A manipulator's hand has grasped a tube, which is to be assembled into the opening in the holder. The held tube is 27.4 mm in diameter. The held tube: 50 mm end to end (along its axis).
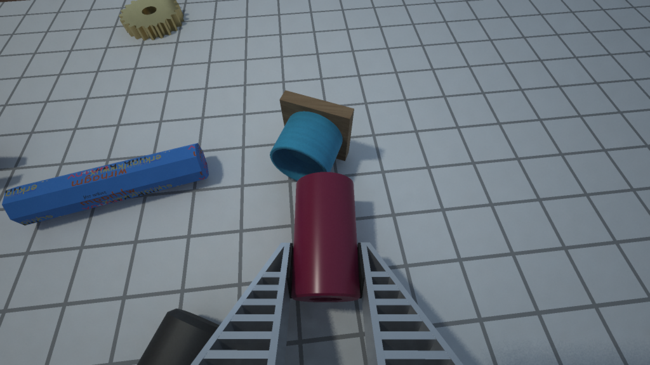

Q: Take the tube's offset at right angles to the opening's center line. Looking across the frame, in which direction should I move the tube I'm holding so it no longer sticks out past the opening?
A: To the left.

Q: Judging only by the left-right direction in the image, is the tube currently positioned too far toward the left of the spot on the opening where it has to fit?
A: No

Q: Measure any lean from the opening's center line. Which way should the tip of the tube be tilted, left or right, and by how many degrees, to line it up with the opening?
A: Right, 20 degrees

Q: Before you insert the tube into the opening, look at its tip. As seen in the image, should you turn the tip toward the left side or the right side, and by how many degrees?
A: The right side, 20 degrees
